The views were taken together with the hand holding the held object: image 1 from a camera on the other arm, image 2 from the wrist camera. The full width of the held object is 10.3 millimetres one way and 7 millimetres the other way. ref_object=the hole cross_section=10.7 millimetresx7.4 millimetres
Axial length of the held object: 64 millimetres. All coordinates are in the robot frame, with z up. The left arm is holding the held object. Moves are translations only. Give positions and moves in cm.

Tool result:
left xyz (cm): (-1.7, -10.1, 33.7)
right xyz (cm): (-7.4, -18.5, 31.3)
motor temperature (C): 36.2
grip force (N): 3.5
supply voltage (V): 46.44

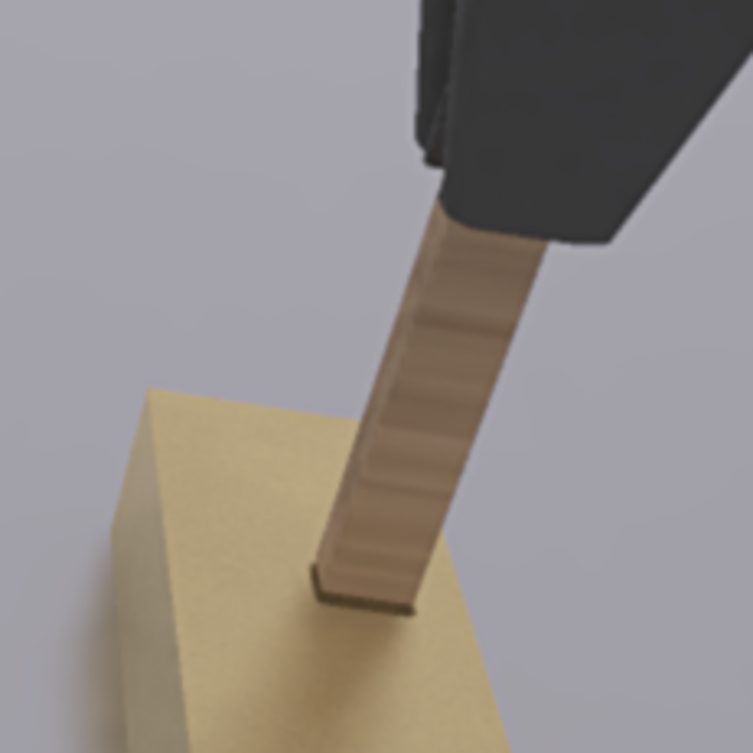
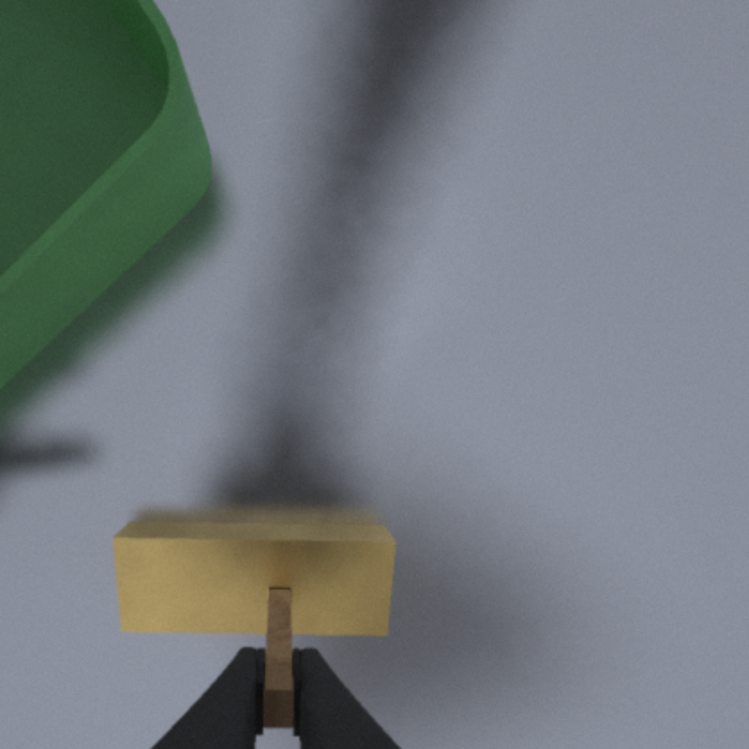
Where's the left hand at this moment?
(-1.7, -10.1, 33.7)
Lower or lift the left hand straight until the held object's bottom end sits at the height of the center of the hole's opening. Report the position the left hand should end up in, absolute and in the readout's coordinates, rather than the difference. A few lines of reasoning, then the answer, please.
Now at (-1.7, -10.1, 33.7)
Move by (0.0, 0.0, -0.1)
x: -1.7 + 0.0 = -1.7
y: -10.1 + 0.0 = -10.1
z: 33.7 - 0.1 = 33.6
=> (-1.7, -10.1, 33.6)
